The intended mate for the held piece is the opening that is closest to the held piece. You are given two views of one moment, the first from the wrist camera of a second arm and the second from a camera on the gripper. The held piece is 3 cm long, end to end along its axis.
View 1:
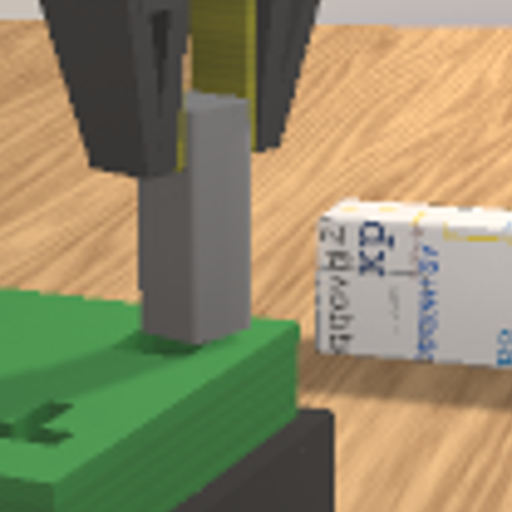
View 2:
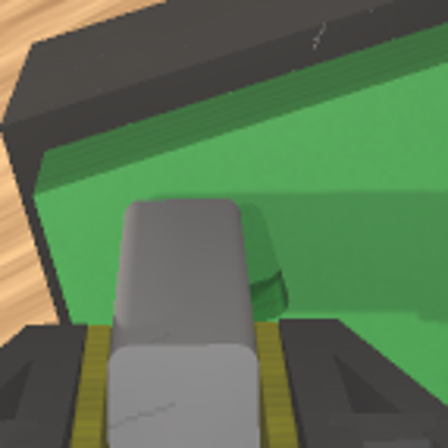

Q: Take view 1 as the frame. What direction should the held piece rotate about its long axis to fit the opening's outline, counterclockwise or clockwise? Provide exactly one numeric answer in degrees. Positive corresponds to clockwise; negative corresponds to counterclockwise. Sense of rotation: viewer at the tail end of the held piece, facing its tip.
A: -17

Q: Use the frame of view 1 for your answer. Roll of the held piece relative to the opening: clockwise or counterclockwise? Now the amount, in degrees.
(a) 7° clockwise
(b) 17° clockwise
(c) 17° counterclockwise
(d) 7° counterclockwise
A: b

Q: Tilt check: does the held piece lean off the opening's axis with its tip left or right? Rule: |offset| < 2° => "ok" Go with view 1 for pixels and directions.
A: ok

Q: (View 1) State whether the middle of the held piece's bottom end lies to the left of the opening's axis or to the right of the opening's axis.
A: right

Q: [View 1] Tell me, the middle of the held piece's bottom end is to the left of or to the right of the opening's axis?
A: right

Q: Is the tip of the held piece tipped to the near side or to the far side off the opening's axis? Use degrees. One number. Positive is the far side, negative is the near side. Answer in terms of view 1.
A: -1

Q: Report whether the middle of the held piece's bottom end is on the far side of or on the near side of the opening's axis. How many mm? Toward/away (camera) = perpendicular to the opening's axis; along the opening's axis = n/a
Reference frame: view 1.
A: 1.2 mm to the far side

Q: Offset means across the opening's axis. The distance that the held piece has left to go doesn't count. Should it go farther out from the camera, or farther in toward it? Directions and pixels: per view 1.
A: Farther in toward the camera, 1.2 mm.
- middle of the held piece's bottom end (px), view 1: (194, 328)
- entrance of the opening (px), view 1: (165, 341)
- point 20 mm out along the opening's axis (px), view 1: (162, 190)
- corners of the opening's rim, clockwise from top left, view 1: (106, 348), (146, 325), (223, 334), (184, 358)
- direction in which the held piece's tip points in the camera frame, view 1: [0.03, 0.92, 0.39]
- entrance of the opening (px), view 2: (219, 273)
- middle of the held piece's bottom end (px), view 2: (183, 258)
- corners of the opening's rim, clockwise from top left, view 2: (145, 234), (258, 198), (293, 312), (180, 348)
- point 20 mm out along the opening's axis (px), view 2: (229, 373)
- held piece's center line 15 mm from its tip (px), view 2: (183, 330)
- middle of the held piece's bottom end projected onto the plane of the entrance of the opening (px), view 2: (182, 252)
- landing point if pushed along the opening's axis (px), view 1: (195, 338)
